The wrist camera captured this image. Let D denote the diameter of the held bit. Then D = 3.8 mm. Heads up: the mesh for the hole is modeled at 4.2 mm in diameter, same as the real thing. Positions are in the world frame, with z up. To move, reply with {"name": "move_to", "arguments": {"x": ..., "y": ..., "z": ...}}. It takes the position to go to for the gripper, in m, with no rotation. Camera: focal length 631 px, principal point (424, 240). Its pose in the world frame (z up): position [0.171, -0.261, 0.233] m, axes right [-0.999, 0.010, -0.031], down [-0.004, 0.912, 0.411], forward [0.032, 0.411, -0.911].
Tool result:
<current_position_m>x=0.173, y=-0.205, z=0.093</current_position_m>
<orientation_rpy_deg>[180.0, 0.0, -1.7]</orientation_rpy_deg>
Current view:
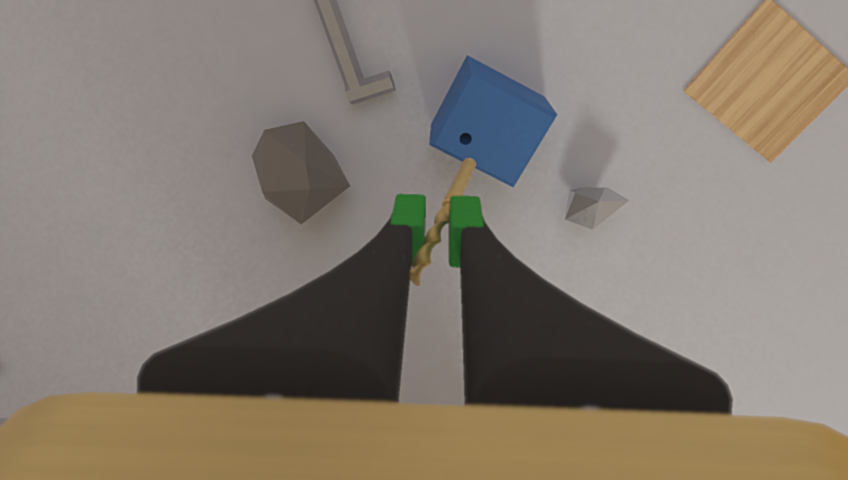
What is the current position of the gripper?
x=0.173, y=-0.205, z=0.093
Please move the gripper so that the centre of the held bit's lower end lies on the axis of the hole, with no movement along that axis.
{"name": "move_to", "arguments": {"x": 0.173, "y": -0.203, "z": 0.093}}
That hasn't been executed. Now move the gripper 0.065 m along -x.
{"name": "move_to", "arguments": {"x": 0.108, "y": -0.205, "z": 0.093}}
